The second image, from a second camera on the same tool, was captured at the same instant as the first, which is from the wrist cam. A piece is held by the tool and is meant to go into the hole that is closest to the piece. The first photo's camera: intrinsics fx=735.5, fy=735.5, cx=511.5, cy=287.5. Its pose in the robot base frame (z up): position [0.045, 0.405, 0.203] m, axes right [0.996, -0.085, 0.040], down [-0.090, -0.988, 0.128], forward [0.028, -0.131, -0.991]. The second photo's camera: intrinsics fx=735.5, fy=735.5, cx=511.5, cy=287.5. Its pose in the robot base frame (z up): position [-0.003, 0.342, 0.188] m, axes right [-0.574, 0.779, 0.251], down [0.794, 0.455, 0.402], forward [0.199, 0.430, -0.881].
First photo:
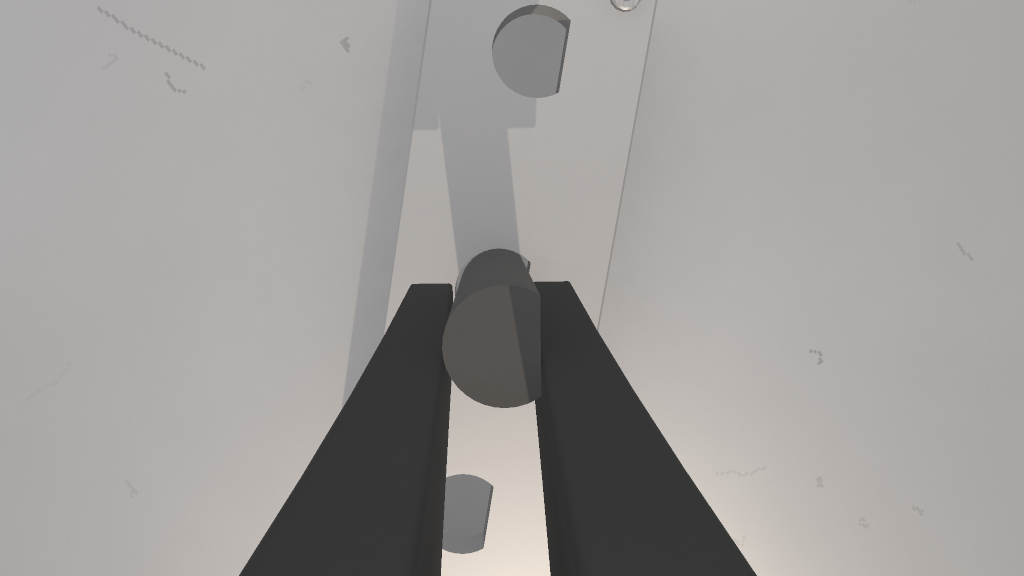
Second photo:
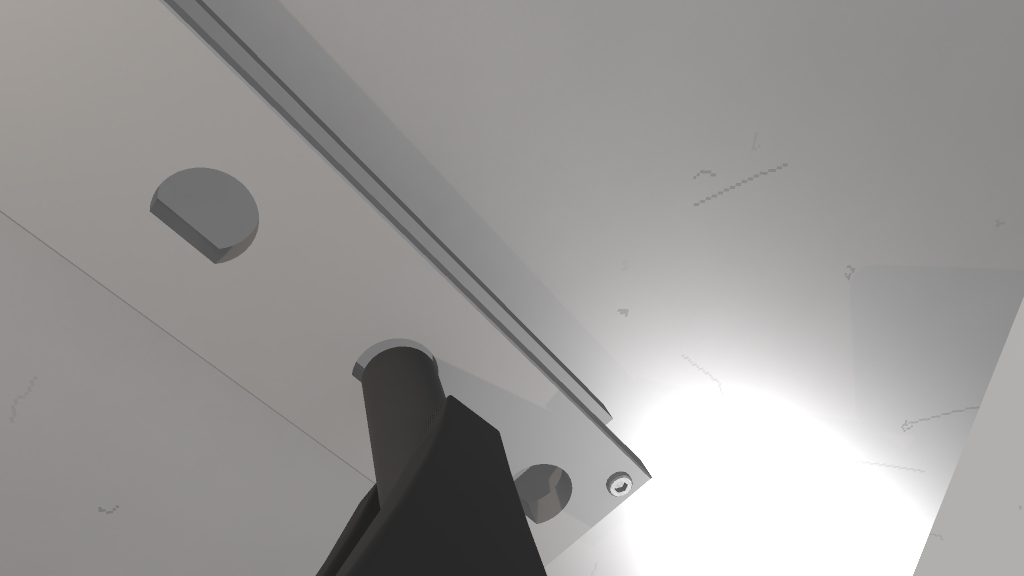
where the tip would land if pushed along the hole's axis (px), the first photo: (498, 286)
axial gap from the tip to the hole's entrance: 0.2 mm
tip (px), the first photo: (498, 286)
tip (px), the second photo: (399, 380)
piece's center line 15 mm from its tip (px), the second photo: (411, 429)
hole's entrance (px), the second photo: (395, 376)
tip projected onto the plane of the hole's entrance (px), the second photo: (399, 379)

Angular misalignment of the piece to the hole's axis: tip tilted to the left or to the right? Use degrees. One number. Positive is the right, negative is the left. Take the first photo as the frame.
1

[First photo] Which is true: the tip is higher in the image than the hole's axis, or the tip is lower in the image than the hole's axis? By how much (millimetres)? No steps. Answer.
higher, 0.9 mm

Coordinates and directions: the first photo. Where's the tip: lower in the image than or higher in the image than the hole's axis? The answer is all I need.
higher

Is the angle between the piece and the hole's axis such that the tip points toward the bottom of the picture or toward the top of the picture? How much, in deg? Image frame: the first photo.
0°
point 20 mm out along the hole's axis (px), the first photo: (501, 310)
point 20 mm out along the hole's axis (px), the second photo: (410, 445)

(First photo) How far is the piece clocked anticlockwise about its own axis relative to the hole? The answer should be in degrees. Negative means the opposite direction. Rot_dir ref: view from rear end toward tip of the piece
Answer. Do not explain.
10
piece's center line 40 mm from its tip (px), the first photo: (503, 330)
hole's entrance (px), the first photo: (498, 291)

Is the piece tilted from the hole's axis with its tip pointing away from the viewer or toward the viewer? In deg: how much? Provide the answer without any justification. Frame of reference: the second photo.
0°

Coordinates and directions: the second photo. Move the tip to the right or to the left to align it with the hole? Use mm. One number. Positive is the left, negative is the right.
0.6
